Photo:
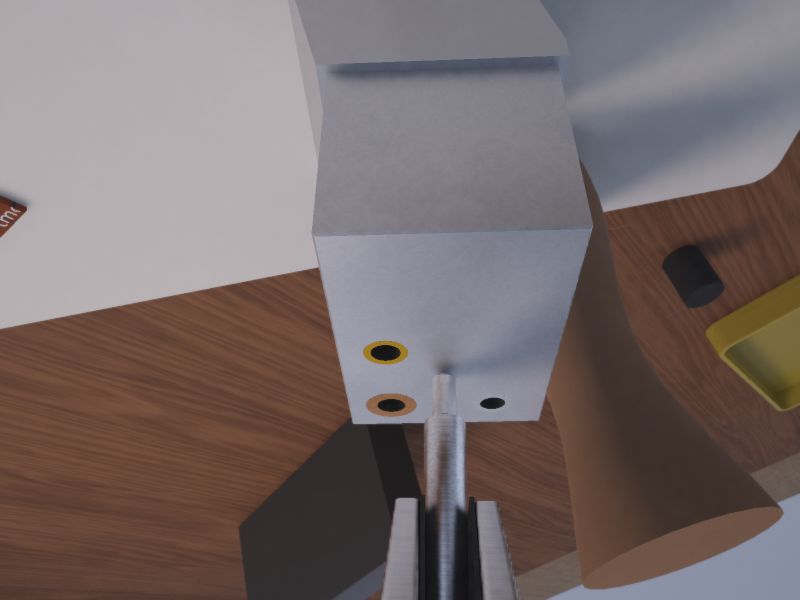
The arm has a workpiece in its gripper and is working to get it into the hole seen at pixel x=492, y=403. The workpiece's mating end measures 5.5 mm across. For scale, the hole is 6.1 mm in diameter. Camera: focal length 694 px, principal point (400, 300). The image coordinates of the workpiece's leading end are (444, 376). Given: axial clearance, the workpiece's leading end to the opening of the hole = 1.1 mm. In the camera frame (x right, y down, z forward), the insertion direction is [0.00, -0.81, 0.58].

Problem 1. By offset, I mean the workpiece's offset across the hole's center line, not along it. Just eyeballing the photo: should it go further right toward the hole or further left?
It should go further right.
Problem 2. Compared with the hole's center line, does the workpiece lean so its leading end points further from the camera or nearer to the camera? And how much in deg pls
2° nearer
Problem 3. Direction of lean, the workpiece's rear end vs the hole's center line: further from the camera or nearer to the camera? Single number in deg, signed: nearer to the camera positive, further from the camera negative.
-2
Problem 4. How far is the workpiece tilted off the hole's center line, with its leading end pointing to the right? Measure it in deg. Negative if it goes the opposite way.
2
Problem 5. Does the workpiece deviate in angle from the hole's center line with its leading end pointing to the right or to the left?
right
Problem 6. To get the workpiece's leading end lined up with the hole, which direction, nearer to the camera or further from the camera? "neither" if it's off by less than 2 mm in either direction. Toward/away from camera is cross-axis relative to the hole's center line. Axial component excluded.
further
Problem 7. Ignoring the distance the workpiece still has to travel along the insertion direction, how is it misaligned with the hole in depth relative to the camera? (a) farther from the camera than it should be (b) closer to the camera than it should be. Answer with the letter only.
b
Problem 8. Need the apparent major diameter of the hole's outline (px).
25
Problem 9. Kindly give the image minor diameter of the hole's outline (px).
11
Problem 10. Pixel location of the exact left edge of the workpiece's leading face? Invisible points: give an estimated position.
(436, 376)
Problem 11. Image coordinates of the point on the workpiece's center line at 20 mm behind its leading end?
(445, 462)
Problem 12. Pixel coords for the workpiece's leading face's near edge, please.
(444, 372)
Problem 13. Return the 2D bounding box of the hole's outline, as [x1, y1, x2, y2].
[480, 397, 505, 408]
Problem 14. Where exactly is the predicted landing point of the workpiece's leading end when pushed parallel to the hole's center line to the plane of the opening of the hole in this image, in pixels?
(444, 372)
